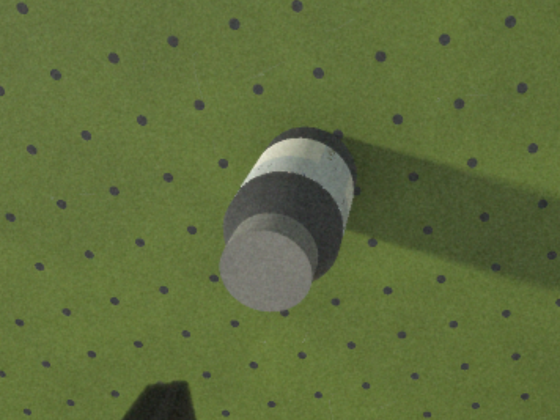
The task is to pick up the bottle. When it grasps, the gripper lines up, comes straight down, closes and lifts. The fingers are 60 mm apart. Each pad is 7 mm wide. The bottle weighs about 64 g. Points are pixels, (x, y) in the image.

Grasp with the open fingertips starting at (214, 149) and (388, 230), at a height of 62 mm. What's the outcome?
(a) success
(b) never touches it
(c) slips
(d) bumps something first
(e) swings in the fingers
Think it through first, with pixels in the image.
Way in: clear.
The fingers overlap it by 4 mm from their tips.
They meet a corner or a slope.
That's too steep for friction to hold.
Answer: c
